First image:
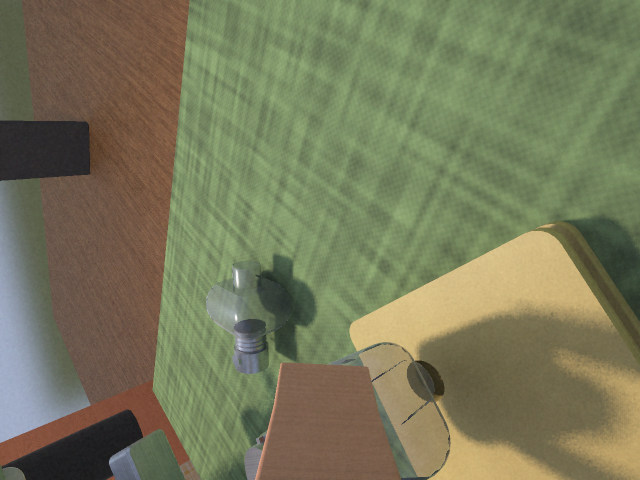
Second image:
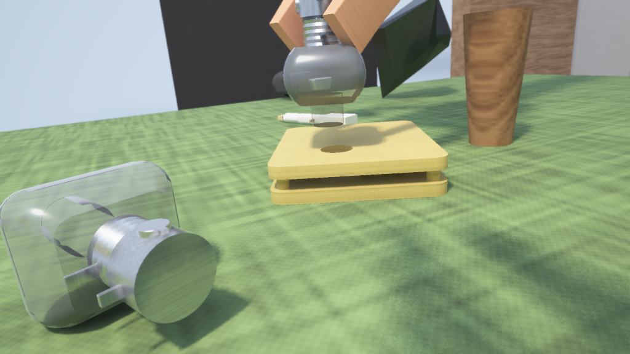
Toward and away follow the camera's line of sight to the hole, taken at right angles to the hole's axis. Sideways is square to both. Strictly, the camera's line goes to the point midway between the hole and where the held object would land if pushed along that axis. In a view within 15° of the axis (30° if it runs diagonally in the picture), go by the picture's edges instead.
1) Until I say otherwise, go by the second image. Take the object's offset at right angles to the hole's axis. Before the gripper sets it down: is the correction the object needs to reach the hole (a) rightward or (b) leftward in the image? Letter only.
a

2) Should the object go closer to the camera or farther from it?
Closer
